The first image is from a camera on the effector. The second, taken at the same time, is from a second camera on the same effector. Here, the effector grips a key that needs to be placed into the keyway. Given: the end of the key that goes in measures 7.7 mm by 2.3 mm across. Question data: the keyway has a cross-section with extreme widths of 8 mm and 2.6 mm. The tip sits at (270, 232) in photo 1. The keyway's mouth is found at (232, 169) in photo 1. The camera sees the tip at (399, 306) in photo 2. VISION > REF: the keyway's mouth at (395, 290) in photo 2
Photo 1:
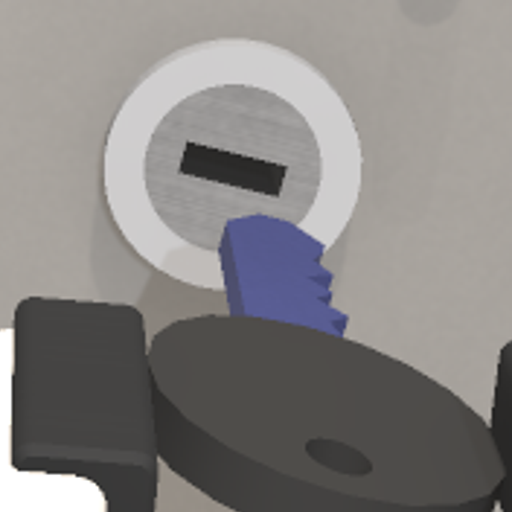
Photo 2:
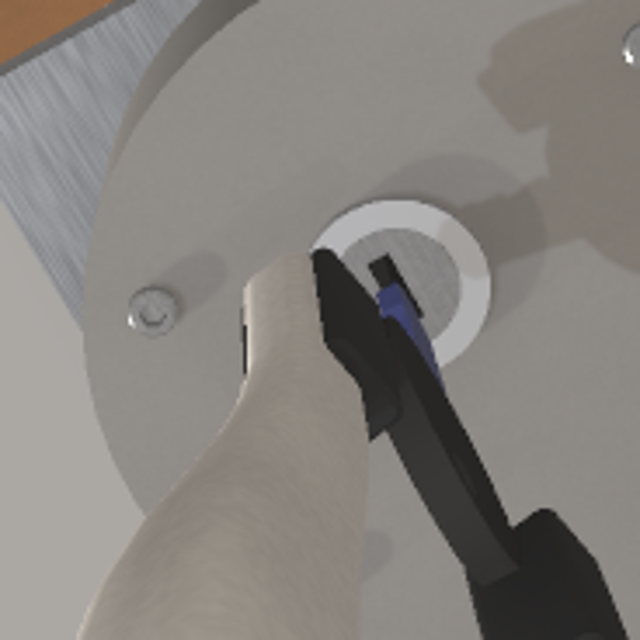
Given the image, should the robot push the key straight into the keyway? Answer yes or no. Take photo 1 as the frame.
No. Move the key 1.6 mm left and 1.5 mm towards the camera. Then push it straight in.

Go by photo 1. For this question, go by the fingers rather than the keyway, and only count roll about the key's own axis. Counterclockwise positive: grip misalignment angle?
-10°

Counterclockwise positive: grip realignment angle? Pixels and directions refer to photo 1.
+10°

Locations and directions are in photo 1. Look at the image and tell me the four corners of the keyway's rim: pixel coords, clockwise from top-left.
(187, 140), (287, 166), (278, 197), (177, 172)

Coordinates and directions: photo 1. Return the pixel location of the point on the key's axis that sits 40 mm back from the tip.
(336, 504)

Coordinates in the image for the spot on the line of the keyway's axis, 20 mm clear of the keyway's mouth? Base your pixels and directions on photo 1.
(256, 273)

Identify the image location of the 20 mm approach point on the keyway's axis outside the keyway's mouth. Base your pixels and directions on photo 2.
(415, 367)

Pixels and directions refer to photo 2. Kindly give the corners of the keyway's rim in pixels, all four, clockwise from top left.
(366, 264), (388, 252), (425, 315), (402, 327)

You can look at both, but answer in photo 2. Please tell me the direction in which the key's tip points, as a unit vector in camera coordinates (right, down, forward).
[0.02, -0.19, 0.98]

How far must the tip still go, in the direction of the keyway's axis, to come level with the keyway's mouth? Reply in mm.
9.9 mm

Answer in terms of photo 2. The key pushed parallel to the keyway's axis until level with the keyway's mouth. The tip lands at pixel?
(390, 271)

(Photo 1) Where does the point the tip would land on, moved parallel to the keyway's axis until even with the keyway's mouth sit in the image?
(257, 182)
